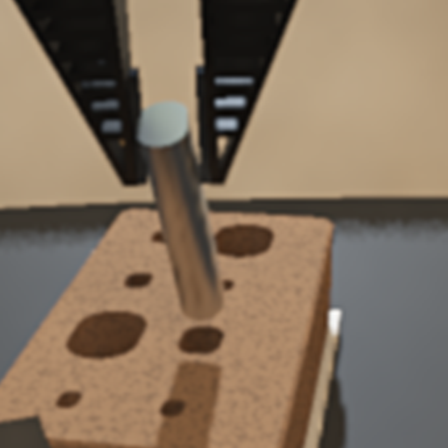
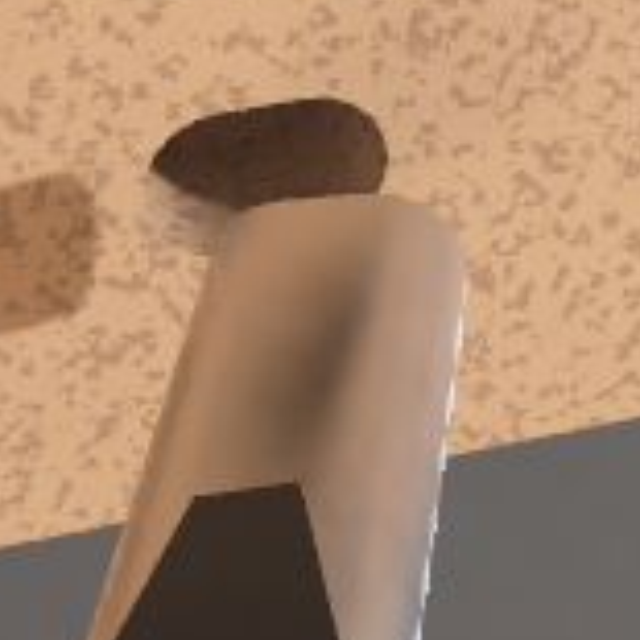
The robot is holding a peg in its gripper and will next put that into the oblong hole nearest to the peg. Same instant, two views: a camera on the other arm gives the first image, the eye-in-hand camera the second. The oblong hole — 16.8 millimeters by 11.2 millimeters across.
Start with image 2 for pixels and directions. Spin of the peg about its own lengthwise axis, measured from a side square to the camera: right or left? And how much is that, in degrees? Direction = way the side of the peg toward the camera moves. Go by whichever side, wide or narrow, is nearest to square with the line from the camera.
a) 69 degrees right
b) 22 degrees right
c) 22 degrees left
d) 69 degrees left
c
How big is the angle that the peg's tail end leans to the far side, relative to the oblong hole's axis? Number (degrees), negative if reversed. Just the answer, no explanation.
-10
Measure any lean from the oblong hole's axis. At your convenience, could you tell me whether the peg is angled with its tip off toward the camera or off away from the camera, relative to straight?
Away
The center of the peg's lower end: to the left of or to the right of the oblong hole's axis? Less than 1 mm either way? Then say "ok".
right
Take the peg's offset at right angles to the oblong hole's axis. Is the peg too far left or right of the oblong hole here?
right
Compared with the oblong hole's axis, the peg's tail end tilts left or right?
left
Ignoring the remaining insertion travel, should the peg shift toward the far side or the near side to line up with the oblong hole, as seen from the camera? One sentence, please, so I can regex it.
It should shift toward the near side.
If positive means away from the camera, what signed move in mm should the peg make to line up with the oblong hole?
-0.8 mm
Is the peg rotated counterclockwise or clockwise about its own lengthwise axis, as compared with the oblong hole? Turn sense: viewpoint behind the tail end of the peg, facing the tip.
counterclockwise
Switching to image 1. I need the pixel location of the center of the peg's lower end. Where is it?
(202, 297)
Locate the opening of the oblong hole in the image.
(201, 339)
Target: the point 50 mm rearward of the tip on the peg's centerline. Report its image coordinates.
(167, 142)
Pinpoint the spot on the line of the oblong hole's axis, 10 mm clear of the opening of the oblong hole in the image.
(200, 304)
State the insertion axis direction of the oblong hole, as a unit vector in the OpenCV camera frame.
[0.05, 0.84, 0.54]
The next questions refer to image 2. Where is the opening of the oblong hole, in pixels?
(266, 177)
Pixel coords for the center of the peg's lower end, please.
(337, 273)
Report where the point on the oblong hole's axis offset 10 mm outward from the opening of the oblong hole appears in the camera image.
(302, 264)
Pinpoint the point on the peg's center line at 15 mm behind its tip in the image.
(304, 419)
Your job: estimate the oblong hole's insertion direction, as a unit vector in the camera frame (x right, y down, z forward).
[-0.23, -0.36, 0.90]
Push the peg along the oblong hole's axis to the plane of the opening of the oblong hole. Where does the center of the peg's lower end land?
(295, 176)
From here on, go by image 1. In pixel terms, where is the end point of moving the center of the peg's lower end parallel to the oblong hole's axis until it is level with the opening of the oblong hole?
(203, 336)
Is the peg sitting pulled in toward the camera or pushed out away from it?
Pushed out away from the camera, 1.9 mm.
